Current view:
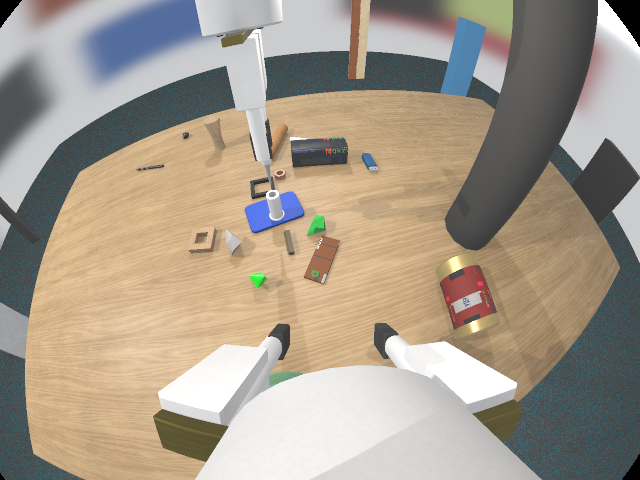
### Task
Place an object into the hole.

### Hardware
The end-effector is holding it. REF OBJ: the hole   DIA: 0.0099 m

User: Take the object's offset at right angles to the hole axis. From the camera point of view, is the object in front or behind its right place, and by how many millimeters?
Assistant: In front, 2.7 mm
